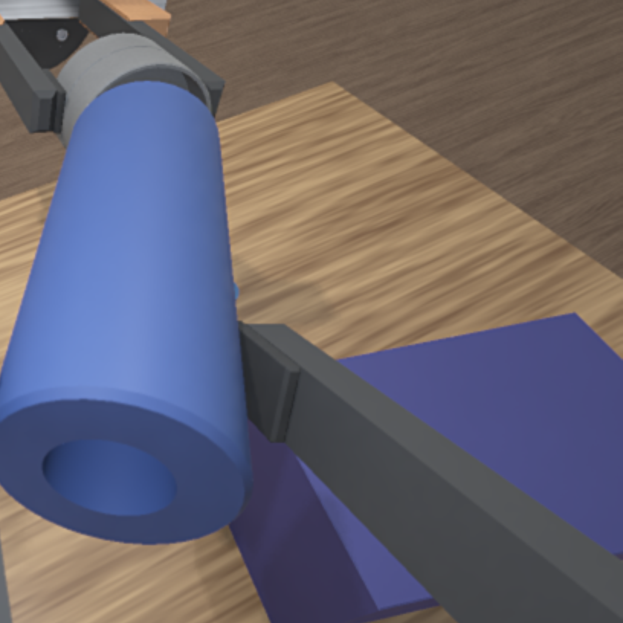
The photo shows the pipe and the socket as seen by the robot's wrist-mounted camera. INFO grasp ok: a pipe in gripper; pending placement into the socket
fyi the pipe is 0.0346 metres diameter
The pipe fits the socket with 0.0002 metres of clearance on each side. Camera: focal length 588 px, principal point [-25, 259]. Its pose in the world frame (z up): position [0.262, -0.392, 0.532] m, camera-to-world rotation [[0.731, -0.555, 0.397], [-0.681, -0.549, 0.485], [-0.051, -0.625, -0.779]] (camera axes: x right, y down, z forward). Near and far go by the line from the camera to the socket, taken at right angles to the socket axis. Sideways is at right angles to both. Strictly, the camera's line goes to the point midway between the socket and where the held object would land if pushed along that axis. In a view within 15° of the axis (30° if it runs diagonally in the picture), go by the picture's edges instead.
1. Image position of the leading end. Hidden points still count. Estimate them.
[142, 150]

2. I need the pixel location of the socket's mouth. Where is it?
[143, 134]

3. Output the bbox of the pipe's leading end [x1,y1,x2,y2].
[69, 81, 219, 210]

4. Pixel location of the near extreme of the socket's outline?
[105, 91]

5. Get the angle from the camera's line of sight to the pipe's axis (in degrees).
29

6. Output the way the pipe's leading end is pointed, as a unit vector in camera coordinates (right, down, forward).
[0.26, -0.62, 0.74]

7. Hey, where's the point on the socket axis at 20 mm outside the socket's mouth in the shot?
[178, 171]

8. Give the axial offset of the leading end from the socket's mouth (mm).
12.7

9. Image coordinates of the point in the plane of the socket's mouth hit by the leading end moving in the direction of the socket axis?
[122, 127]

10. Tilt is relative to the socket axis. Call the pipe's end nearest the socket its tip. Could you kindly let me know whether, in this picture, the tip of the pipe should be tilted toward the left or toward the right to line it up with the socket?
The tip should be tilted toward the left.

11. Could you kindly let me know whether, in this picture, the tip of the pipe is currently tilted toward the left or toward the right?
The tip is tilted toward the right.

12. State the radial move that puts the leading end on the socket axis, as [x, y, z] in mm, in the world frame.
[4.8, -3.7, -2.8]

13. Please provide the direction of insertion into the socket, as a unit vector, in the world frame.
[0.51, 0.83, -0.21]

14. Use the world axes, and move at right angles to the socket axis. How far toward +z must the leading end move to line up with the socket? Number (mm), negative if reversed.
-2.8

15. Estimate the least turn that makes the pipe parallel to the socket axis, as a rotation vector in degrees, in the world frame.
[3, 5, 25]

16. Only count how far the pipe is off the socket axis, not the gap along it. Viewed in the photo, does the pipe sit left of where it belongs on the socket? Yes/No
Yes

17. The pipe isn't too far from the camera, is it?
No, it isn't.

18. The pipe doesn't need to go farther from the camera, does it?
Yes, it does.

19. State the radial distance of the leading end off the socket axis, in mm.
6.7
